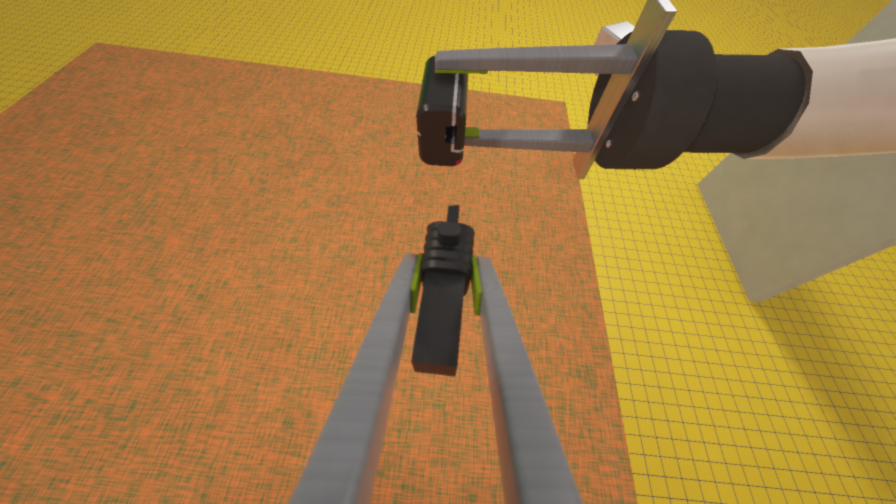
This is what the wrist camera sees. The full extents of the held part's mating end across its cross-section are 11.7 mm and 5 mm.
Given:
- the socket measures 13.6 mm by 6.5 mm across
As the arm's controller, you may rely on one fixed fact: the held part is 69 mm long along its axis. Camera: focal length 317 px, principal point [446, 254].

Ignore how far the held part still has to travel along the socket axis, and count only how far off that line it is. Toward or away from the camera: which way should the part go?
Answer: Away from the camera

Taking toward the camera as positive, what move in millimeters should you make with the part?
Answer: -8 mm

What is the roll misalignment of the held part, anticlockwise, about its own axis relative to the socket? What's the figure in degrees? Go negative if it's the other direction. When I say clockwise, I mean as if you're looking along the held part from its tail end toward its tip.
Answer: 0

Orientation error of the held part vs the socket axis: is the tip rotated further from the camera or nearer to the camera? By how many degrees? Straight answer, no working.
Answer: Further, 1°

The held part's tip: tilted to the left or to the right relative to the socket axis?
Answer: Right

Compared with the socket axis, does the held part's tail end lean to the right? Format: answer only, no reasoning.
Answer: No
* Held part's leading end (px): [453, 212]
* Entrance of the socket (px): [450, 135]
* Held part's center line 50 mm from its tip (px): [440, 317]
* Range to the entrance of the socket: 19.5 cm
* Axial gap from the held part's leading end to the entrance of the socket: 62 mm
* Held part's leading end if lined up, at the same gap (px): [443, 222]
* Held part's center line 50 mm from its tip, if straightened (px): [446, 318]
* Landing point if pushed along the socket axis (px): [459, 123]
